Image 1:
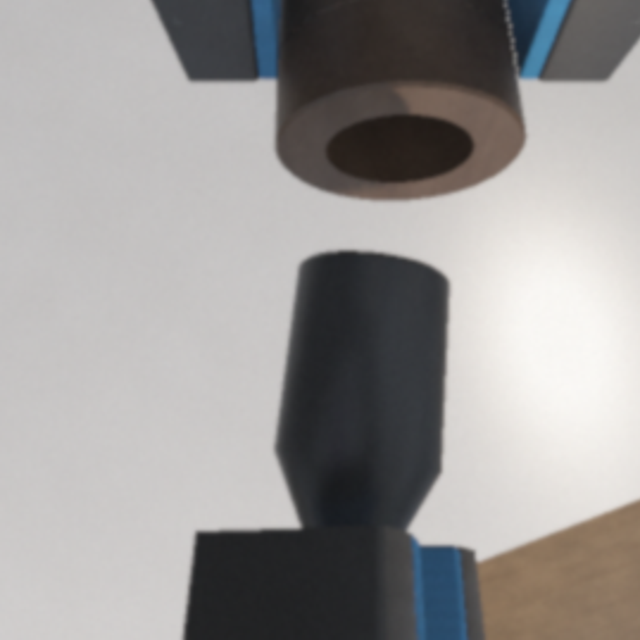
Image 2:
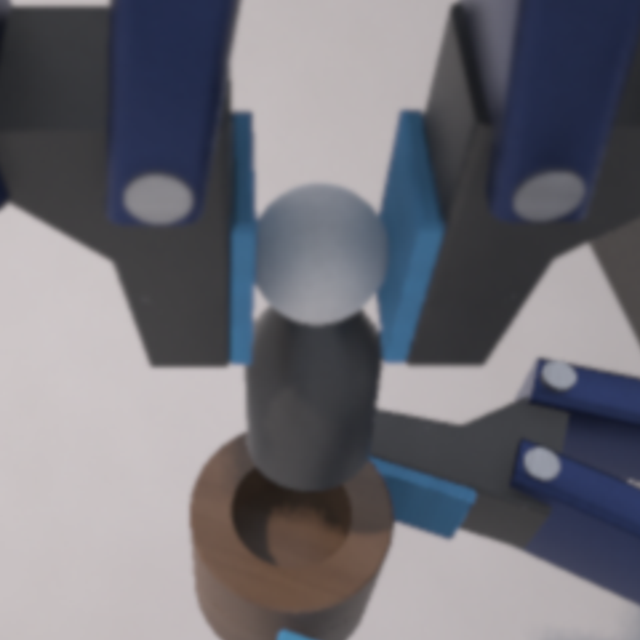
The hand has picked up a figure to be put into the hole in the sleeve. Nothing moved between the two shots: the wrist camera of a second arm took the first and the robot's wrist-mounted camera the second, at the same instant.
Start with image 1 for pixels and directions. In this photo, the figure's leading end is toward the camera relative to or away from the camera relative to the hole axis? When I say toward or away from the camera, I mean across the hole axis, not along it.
Toward
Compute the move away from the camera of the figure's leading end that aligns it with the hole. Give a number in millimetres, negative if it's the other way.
1
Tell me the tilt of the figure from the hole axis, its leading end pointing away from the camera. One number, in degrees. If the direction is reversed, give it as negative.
-4
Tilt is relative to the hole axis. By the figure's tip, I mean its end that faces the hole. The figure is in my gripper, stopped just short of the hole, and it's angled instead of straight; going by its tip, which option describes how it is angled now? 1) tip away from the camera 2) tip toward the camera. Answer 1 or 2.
2
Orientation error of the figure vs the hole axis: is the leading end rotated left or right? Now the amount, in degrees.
8 deg right
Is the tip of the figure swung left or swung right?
It's swung right.
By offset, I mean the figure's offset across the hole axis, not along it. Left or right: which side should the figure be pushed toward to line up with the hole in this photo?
right
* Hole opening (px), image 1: (399, 151)
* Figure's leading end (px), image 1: (374, 271)
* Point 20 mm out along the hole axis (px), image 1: (412, 349)
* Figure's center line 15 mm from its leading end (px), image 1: (358, 445)
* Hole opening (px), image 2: (291, 510)
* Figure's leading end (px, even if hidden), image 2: (308, 441)
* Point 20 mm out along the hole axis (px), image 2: (302, 433)
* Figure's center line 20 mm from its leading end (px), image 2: (314, 320)
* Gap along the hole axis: 13 mm
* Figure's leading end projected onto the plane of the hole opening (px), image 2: (301, 490)
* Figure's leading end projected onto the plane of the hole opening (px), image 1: (369, 149)
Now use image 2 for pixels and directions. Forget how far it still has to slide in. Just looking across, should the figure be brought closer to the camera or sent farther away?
closer
